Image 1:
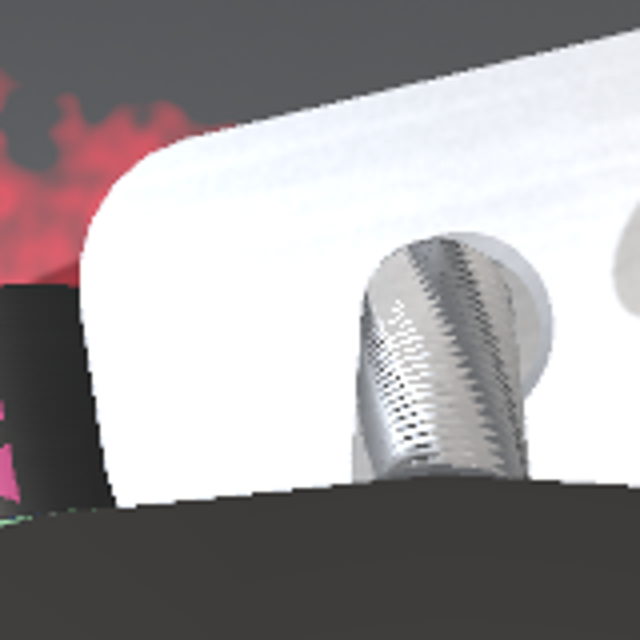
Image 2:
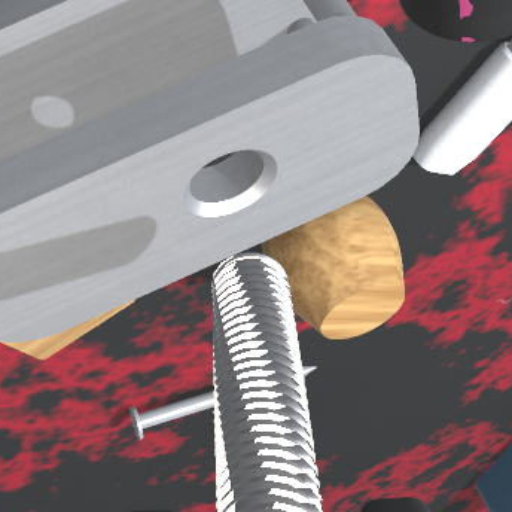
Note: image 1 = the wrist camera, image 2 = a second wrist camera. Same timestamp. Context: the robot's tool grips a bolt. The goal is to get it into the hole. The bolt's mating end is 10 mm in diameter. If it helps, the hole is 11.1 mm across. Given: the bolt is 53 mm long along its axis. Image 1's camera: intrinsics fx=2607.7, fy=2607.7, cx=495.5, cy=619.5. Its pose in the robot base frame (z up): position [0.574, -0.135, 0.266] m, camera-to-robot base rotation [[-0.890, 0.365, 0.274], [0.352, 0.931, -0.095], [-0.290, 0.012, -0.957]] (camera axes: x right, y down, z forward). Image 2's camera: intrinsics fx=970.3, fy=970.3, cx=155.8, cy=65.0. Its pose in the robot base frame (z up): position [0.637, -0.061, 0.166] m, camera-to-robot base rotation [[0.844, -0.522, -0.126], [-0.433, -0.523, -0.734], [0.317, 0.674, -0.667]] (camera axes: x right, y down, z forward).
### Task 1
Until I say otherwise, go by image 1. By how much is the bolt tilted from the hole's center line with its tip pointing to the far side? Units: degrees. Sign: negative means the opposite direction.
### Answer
26

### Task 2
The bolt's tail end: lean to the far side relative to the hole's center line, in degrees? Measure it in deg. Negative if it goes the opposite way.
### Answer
-26
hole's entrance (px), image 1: [458, 330]
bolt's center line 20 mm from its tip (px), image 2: [259, 390]
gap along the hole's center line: 15.4 mm
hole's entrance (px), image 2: [230, 184]
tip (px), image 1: [436, 308]

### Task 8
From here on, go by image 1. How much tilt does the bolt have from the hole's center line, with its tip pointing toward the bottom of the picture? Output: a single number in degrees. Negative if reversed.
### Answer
-18

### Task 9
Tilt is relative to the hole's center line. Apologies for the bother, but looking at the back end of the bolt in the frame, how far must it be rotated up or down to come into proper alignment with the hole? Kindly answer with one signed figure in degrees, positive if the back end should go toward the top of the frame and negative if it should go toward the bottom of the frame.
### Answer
+18°
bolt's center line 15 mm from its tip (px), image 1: [438, 392]
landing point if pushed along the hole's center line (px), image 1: [504, 331]
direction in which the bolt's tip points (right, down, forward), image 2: [0.04, -0.37, 0.93]

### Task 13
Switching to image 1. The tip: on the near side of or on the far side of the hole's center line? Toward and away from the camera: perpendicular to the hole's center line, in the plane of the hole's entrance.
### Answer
near side

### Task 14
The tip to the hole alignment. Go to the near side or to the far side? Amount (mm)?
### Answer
far side, 3.3 mm
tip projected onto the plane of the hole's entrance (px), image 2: [207, 191]
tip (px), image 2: [250, 283]

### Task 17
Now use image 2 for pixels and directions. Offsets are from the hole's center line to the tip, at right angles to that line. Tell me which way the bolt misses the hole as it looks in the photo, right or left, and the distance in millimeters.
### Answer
Left, 3.3 millimeters

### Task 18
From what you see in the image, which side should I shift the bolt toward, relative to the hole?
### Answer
The right
